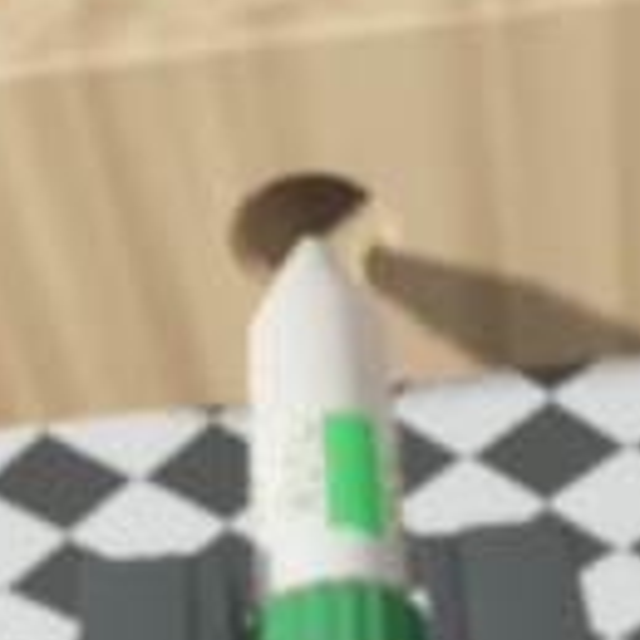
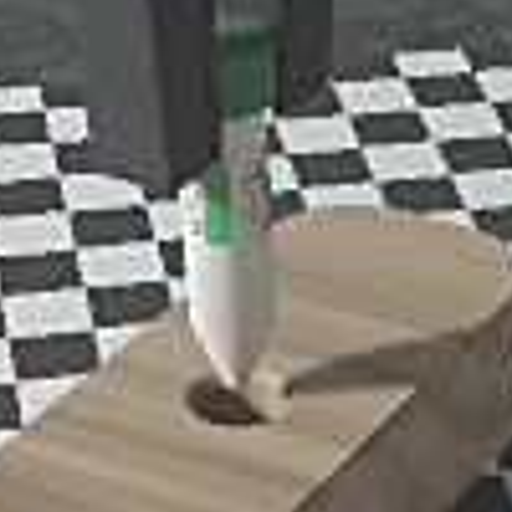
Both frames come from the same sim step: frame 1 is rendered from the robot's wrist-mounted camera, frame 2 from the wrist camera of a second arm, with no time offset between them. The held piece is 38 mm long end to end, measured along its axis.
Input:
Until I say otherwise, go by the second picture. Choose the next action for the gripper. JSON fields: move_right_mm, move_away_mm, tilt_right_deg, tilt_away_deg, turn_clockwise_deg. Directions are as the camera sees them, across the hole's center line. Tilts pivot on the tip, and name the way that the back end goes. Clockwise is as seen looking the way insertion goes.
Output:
{"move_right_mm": 0.1, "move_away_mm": 0.0, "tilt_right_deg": 0, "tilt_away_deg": 0, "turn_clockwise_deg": 0}
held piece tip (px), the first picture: (314,250)
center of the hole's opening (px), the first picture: (313,236)
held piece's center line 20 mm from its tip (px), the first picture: (327,478)
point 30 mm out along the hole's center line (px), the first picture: (333,591)
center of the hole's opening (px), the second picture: (239,397)
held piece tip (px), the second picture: (238,384)
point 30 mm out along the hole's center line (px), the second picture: (223,129)
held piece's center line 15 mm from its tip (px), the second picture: (229,254)
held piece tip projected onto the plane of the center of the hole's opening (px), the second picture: (238,397)
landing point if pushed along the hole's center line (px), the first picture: (313,235)
